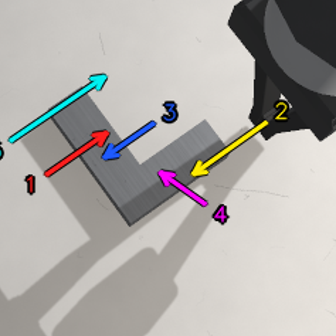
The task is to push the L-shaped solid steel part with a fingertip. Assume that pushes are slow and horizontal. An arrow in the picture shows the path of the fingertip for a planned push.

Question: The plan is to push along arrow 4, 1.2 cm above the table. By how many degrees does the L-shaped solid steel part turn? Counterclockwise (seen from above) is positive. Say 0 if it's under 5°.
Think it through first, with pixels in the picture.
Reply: The push goes from (204, 203) to (161, 173).
In the picture, it goes mostly left.
The center of mass is at (134, 158).
The push's line passes through the center of mass.
Pushing left, through the center of mass, slides it with almost no turn.
Answer: 0
